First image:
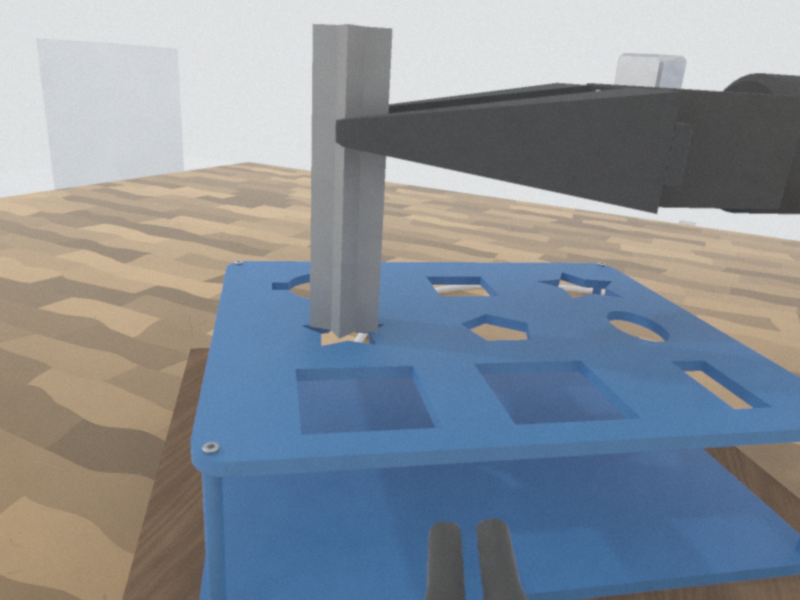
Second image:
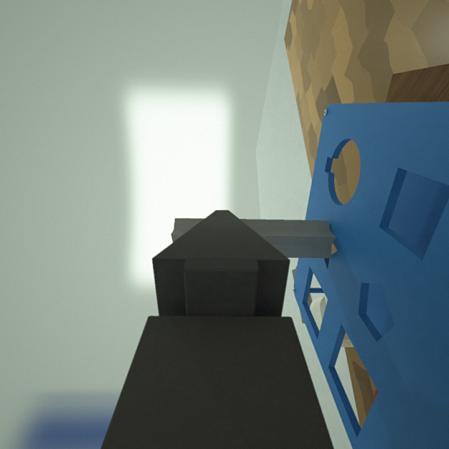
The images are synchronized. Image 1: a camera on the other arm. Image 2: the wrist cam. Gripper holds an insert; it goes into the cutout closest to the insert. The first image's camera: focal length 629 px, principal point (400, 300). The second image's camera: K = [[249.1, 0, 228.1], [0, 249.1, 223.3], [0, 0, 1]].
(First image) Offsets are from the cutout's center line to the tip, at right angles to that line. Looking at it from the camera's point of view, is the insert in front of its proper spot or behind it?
behind
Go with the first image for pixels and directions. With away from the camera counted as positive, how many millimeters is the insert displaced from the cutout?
5 mm
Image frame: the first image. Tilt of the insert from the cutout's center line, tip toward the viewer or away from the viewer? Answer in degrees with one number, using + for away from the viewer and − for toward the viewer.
0
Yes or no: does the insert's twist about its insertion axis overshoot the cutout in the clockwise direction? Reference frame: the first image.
No
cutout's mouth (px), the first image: (344, 330)
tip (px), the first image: (345, 325)
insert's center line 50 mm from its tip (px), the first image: (349, 196)
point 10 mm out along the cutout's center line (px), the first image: (345, 305)
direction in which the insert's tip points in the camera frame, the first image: [-0.06, 0.94, 0.34]
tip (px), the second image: (327, 239)
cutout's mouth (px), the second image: (325, 245)
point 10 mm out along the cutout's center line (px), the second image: (312, 244)
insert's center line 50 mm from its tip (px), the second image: (256, 238)
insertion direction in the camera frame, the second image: [1.00, 0.02, 0.03]
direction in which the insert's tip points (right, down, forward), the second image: [1.00, 0.02, 0.03]
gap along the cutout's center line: 0 mm
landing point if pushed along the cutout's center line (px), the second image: (327, 239)
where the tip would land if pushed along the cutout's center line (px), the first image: (345, 325)
